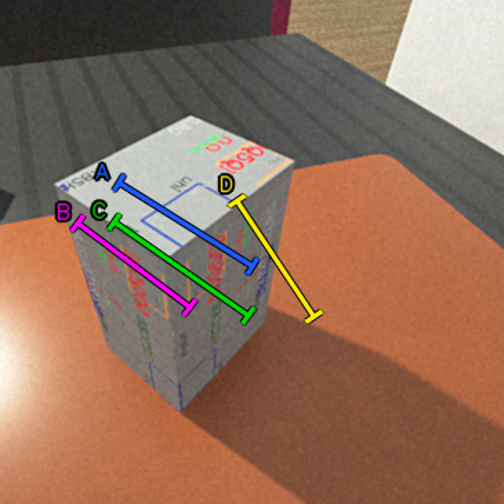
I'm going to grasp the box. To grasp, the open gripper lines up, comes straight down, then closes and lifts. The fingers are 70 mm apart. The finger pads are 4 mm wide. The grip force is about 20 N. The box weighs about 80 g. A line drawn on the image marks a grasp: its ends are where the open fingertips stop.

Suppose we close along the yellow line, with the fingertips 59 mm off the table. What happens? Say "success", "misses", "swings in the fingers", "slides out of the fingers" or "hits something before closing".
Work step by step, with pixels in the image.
Open fingertips: (236, 200) and (313, 316)
Way in: clear.
The fingers overlap it by 39 mm from their tips.
They meet a corner or a slope.
That's too steep for friction to hold.
Answer: slides out of the fingers
